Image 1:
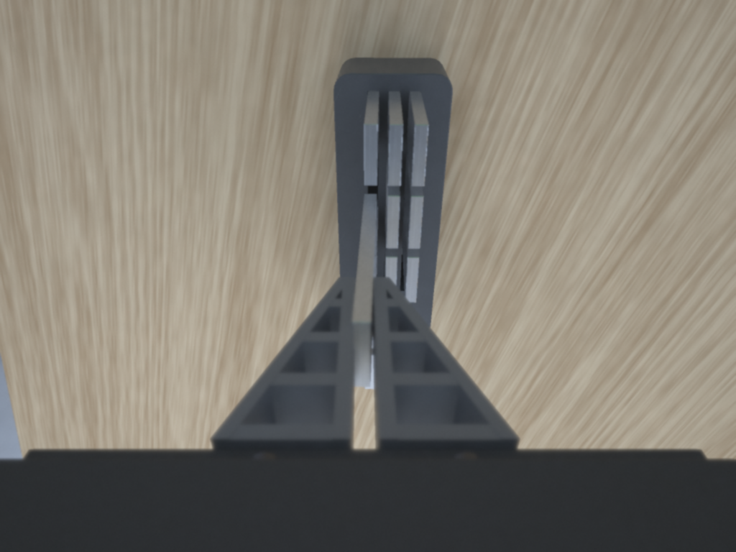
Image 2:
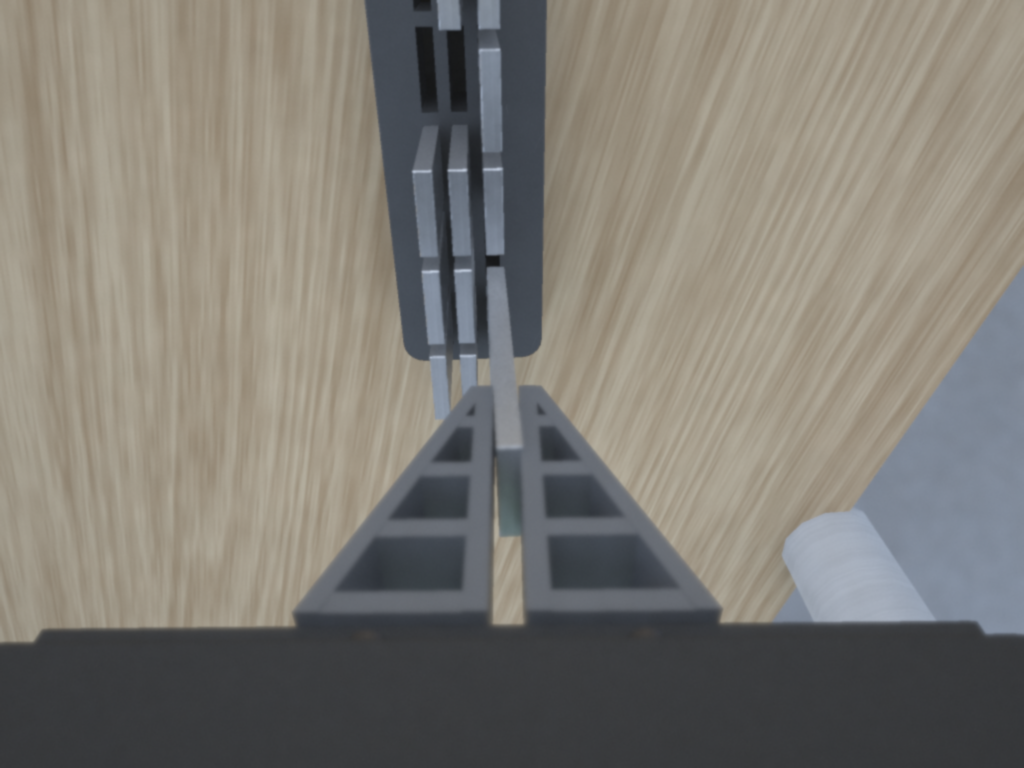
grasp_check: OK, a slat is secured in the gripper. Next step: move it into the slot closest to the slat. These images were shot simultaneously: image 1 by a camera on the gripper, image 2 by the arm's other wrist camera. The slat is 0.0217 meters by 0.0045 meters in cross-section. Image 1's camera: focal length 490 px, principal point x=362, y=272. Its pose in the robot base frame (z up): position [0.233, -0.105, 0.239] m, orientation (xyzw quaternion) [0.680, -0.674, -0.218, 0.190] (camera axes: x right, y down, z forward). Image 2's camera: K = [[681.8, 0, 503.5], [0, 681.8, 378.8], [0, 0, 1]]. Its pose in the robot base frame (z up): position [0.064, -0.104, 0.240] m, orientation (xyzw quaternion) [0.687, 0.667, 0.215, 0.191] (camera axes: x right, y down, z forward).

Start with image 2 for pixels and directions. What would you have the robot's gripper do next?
It's lined up and straight, so push it straight in.
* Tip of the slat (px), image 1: x=370, y=220
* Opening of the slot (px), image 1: x=372, y=176
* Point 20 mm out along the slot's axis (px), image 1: x=371, y=195
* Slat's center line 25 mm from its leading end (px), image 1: x=368, y=255
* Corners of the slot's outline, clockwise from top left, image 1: x=367, y=152, x=378, y=152, x=378, y=199, x=367, y=199
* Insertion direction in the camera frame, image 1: [0.04, -0.55, 0.83]
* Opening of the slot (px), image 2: x=492, y=243
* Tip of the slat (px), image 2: x=496, y=304
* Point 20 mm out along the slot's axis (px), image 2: x=494, y=269
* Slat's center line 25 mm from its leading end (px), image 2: x=499, y=352
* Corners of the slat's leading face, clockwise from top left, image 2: x=486, y=267, x=503, y=266, x=505, y=338, x=489, y=339
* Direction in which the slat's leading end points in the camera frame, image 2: [-0.04, -0.55, 0.83]
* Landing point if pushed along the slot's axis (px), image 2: x=492, y=243
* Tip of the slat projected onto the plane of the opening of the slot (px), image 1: x=373, y=176
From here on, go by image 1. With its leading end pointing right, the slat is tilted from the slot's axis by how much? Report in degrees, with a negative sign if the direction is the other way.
0
